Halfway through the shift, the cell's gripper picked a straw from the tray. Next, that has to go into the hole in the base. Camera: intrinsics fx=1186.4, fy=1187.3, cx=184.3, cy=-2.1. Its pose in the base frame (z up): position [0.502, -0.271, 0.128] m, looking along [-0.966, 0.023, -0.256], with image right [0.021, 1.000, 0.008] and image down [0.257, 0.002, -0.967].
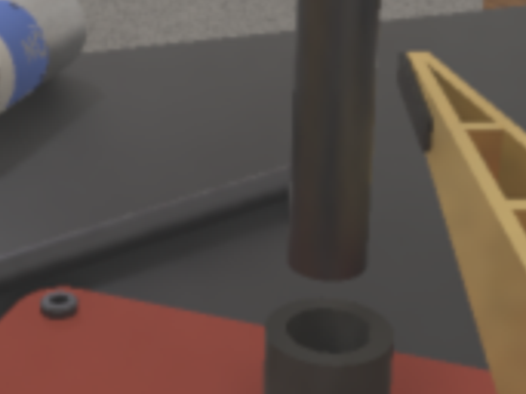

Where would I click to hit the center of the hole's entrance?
[329, 329]
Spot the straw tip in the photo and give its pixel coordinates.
[326, 262]
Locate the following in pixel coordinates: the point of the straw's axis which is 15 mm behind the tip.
[332, 125]
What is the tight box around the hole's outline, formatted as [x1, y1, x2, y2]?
[286, 308, 372, 353]
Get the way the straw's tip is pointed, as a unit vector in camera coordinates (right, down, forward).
[-0.01, 0.97, 0.26]
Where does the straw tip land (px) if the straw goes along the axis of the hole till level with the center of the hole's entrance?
[324, 321]
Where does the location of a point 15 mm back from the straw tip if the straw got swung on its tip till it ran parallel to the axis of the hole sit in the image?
[332, 125]
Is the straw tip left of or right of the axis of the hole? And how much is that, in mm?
left, 0.5 mm
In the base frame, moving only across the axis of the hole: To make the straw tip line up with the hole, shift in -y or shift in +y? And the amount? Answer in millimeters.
+y, 0.3 mm
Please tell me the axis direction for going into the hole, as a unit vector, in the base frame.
[0.00, 0.00, -1.00]
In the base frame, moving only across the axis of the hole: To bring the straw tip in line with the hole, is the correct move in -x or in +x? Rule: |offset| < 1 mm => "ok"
+x
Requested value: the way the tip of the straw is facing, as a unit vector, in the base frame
[0.00, 0.00, -1.00]
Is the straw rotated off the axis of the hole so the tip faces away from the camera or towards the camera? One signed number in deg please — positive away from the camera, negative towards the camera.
0
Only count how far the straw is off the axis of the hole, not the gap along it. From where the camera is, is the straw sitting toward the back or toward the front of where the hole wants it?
back
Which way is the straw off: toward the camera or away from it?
Away from the camera, 1.5 mm.
